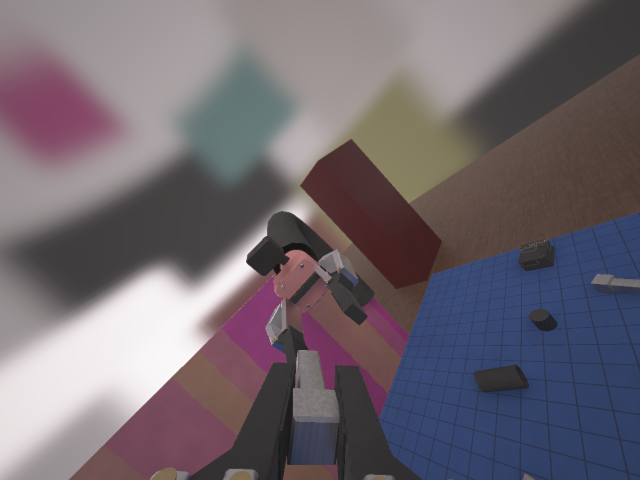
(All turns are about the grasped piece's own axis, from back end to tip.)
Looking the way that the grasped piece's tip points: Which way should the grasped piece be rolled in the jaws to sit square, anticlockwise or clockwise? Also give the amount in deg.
4.7 degrees anticlockwise
